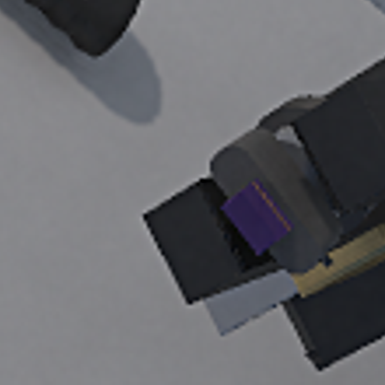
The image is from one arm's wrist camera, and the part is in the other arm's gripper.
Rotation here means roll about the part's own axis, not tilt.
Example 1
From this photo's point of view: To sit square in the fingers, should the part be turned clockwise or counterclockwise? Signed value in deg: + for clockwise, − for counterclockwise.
6

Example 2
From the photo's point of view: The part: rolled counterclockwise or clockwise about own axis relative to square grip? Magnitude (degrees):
6 degrees counterclockwise
